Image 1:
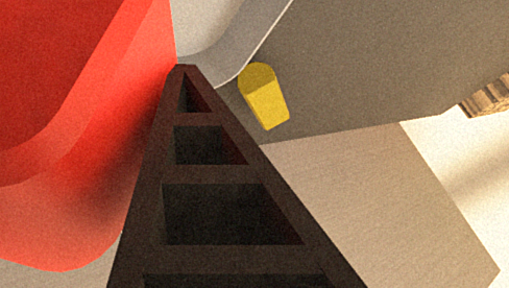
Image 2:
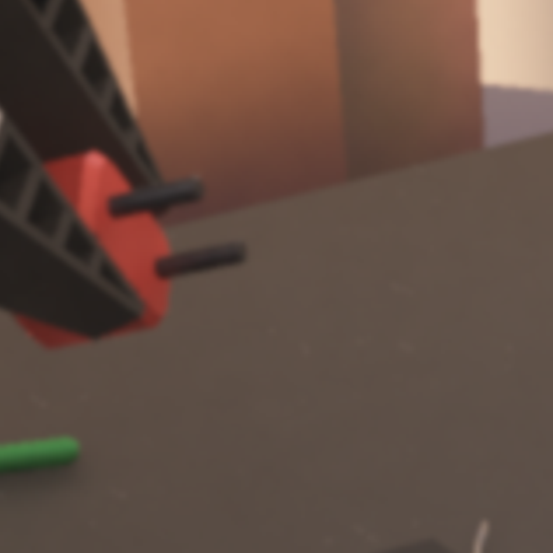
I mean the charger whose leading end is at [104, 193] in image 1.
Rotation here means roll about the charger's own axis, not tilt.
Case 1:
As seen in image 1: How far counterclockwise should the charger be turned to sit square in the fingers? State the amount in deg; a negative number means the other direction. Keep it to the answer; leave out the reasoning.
14
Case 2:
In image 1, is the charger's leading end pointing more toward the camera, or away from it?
away
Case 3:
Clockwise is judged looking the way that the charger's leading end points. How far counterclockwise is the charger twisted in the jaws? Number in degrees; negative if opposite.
-14
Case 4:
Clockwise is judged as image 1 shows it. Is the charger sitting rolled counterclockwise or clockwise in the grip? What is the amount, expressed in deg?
14° clockwise
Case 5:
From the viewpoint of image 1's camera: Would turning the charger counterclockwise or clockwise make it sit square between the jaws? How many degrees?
14° counterclockwise
